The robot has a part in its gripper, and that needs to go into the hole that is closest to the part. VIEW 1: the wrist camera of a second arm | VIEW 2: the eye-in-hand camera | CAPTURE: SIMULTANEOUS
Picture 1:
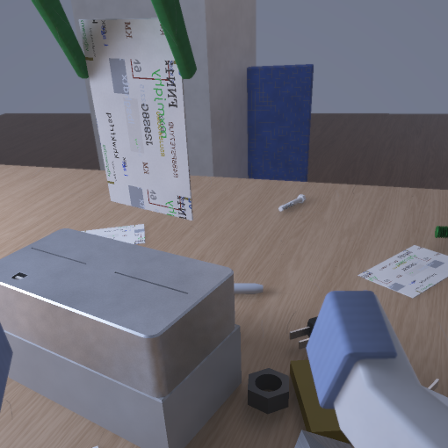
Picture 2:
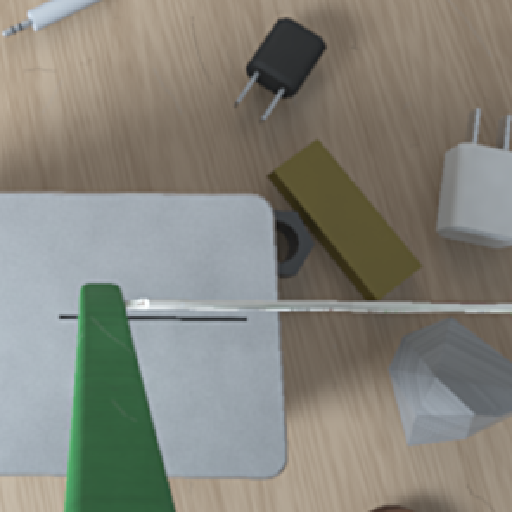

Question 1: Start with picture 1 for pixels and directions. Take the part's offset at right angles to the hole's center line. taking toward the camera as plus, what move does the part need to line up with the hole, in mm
-4.1 mm
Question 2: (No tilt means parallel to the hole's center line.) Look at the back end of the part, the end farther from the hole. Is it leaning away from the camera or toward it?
Toward it
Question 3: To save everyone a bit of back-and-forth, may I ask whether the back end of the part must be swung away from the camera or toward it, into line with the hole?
Away
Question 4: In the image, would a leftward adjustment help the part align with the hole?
Yes
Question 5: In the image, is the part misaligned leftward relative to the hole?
No
